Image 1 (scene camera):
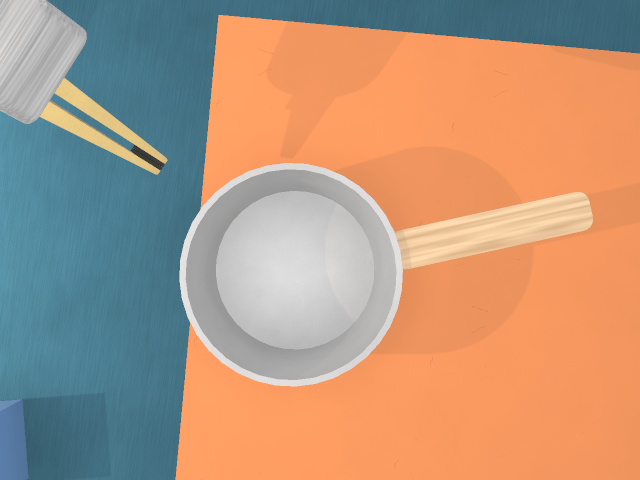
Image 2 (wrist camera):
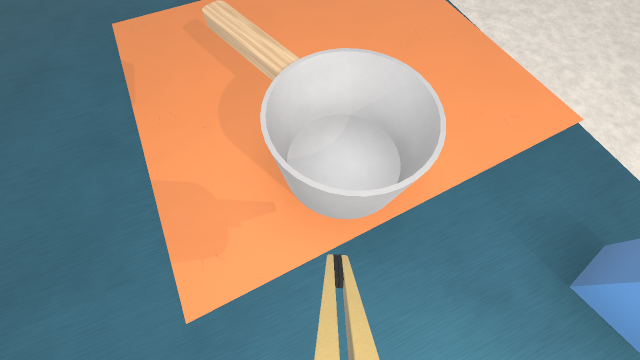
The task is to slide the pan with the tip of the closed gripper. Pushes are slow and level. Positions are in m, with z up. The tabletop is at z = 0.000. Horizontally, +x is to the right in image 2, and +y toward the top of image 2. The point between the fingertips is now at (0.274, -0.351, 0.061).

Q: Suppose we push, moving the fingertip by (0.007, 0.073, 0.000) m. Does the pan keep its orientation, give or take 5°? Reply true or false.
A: true

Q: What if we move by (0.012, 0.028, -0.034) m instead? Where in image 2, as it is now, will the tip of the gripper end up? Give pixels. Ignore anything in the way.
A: (349, 225)

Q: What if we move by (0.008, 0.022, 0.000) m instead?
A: (349, 218)
